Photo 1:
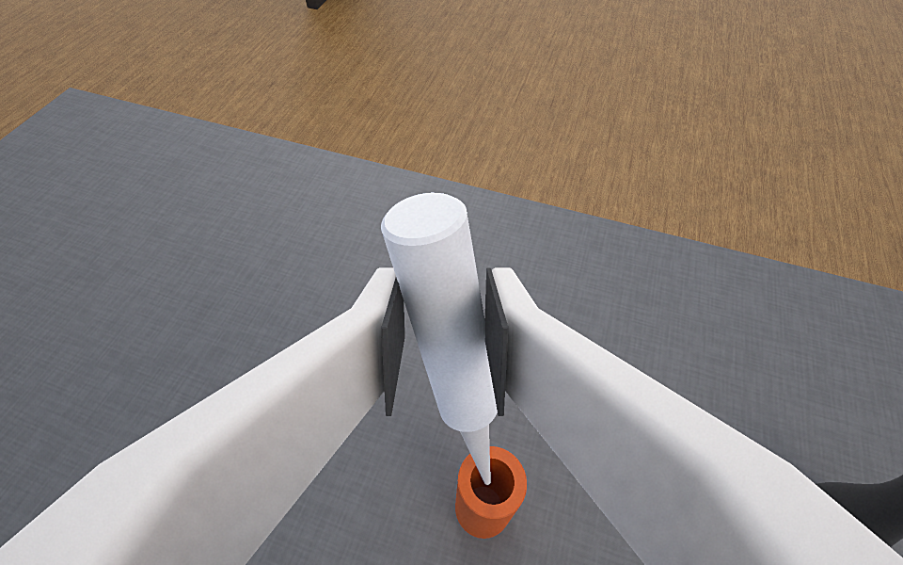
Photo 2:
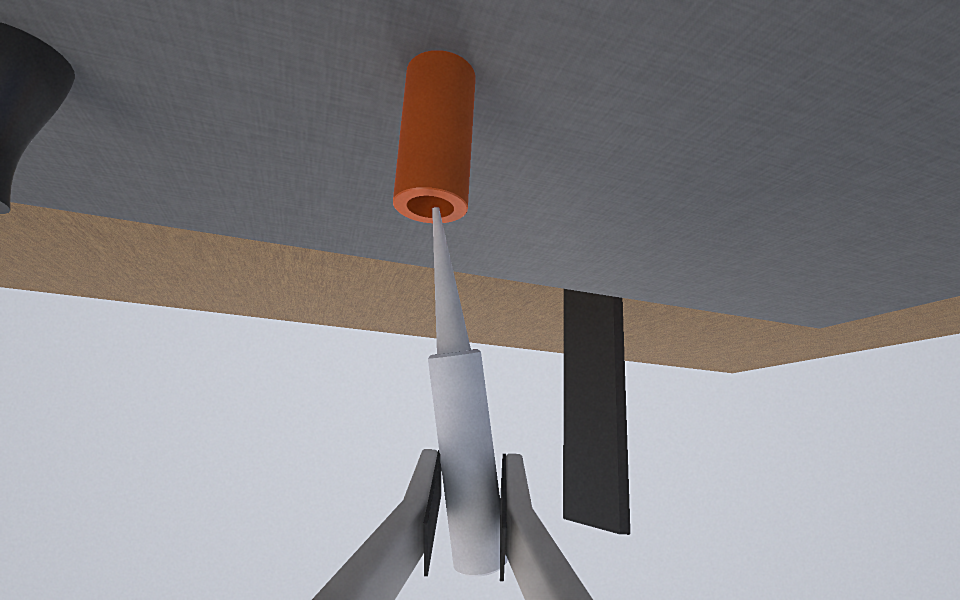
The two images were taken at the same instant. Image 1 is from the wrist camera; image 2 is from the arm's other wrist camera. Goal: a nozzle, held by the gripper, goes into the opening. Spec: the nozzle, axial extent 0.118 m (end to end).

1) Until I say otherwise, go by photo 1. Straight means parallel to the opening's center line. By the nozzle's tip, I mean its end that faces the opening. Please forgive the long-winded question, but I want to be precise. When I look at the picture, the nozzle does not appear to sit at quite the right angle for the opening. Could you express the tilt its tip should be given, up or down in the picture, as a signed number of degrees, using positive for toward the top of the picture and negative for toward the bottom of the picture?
+13°
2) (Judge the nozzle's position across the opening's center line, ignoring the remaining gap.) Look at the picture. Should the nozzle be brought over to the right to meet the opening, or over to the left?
right
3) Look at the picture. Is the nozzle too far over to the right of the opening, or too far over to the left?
left
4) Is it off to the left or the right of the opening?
left
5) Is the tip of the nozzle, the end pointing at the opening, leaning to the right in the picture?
Yes
